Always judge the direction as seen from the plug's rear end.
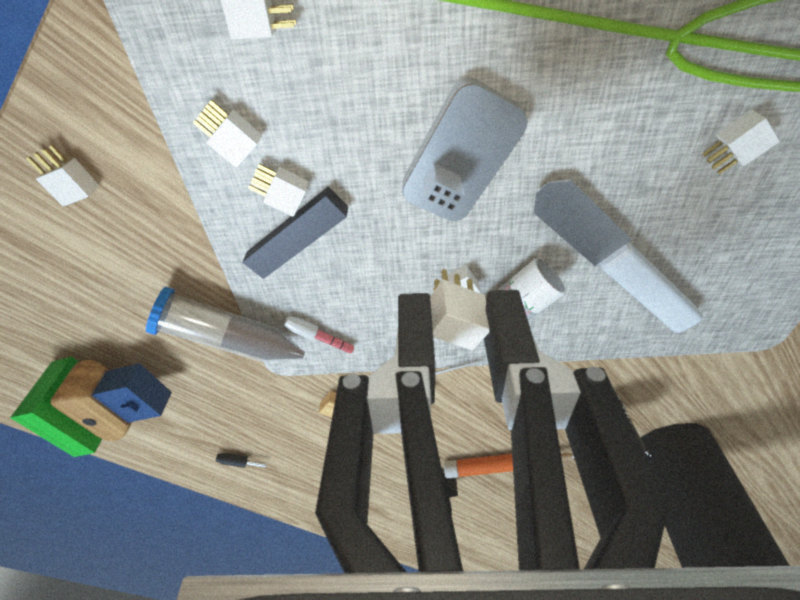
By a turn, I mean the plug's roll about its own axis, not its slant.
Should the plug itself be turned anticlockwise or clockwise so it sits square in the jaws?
Anticlockwise
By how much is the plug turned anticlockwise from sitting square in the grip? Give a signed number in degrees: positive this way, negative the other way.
-28
